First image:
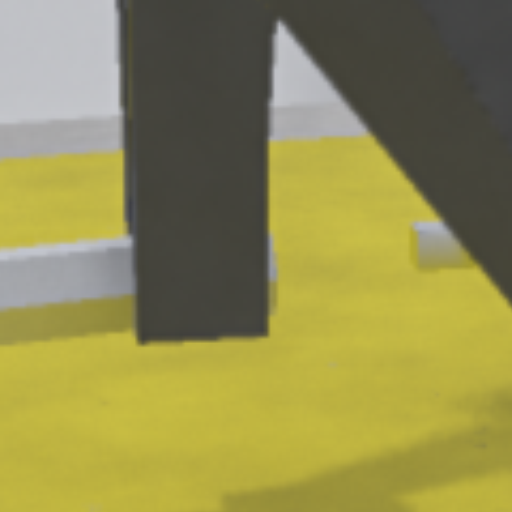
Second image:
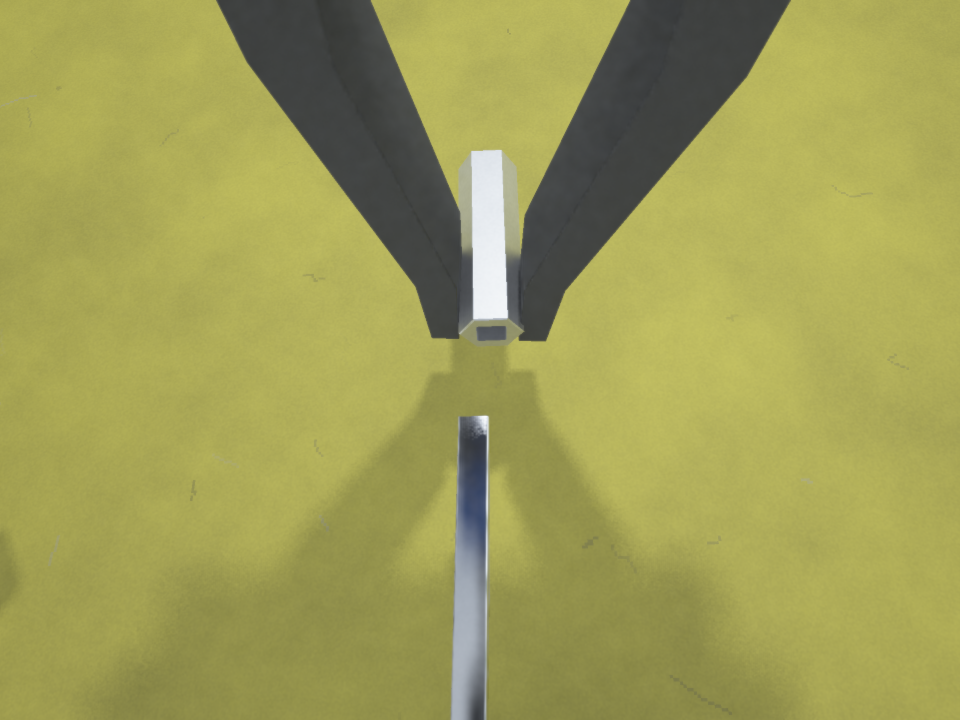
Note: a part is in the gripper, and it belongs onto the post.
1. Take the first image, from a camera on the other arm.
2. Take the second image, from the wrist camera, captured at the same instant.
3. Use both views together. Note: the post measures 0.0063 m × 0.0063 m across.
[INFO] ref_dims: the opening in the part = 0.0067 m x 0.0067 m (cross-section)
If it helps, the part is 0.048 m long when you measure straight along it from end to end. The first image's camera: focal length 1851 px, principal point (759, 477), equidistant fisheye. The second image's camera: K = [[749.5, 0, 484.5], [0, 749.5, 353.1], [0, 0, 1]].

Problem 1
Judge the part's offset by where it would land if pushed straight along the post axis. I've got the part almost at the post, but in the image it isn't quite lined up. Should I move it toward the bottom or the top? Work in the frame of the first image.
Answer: top
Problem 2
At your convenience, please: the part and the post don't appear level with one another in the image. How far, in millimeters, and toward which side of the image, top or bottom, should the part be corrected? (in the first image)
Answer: Toward the top, 1.9 mm
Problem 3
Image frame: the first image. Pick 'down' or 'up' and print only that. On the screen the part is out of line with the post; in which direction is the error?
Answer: down
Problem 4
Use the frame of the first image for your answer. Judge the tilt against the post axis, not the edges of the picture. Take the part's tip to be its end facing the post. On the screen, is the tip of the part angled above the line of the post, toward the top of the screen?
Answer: Yes
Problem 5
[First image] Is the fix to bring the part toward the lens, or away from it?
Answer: Toward the lens, 3.8 mm.
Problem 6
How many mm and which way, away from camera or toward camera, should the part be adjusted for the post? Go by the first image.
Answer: 3.8 mm toward the camera.
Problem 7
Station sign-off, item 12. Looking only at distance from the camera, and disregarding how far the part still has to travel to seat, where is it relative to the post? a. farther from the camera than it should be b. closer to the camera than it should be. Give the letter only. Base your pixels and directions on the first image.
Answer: a
